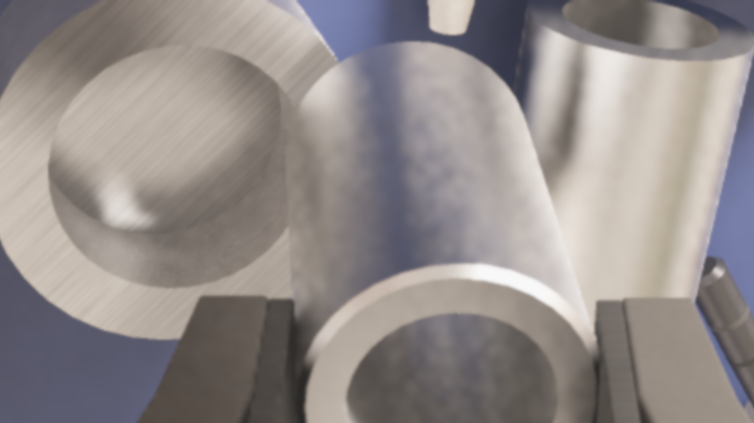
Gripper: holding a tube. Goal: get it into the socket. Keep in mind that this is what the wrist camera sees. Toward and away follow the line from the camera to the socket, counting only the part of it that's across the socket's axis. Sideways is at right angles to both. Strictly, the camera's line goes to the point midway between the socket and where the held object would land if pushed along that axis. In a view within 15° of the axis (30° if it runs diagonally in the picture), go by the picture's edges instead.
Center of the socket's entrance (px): (180, 171)
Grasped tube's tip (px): (407, 156)
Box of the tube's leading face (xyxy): [286, 41, 527, 263]
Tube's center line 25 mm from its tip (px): (426, 262)
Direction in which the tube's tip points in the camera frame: [-0.06, -0.56, 0.83]
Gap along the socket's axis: 5.7 mm
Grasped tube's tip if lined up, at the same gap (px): (188, 191)
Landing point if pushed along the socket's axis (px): (394, 138)
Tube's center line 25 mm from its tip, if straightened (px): (473, 251)

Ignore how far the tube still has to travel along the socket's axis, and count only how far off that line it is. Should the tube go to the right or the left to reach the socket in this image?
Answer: The left

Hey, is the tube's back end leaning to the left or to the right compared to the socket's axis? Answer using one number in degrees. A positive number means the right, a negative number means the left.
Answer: -11
